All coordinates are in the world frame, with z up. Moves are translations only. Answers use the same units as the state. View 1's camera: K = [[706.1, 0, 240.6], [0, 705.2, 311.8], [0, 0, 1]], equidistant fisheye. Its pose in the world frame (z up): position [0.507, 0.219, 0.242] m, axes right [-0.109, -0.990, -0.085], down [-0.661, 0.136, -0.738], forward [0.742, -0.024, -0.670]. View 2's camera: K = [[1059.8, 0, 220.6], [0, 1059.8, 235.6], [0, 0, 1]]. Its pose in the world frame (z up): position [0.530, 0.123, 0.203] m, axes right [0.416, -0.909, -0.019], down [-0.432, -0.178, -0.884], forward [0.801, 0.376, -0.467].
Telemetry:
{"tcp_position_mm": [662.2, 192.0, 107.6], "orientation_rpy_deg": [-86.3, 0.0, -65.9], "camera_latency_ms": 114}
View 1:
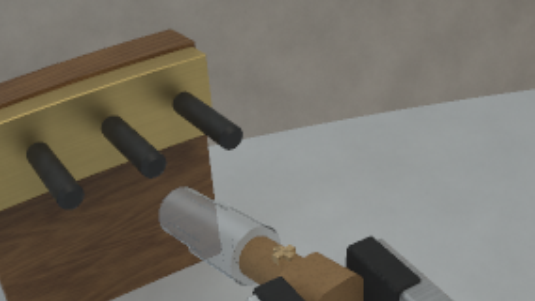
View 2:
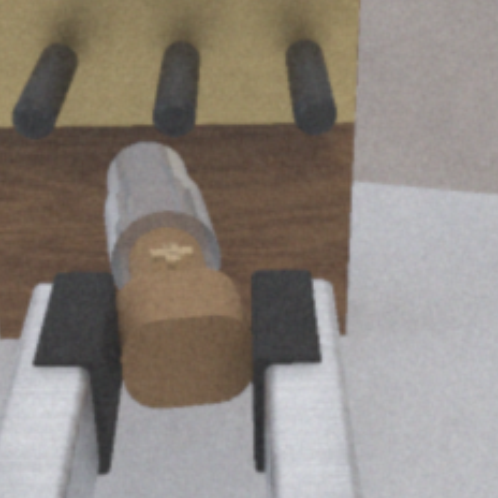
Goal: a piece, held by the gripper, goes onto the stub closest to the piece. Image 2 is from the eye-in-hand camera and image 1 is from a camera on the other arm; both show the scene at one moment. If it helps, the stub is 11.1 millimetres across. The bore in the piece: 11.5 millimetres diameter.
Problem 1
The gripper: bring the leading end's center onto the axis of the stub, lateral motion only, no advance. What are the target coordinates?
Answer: [664.1, 187.7, 110.1]
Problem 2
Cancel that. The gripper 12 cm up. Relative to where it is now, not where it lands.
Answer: [0.0, 0.0, 120.0]
